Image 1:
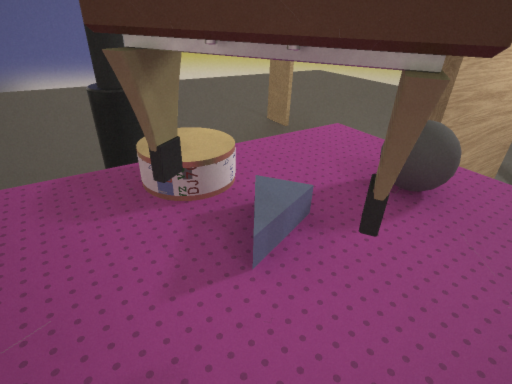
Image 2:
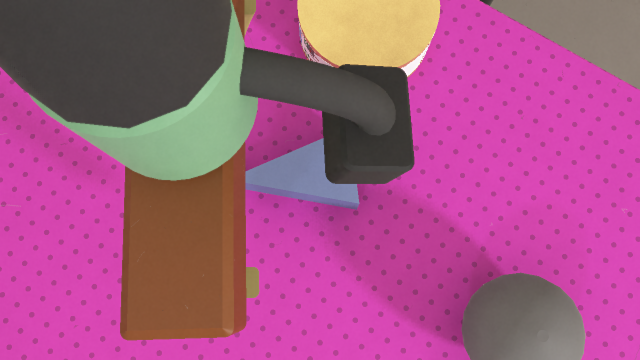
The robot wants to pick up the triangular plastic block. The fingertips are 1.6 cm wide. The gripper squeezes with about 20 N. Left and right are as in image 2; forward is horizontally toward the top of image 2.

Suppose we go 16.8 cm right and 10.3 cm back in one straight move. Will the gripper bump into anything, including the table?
No
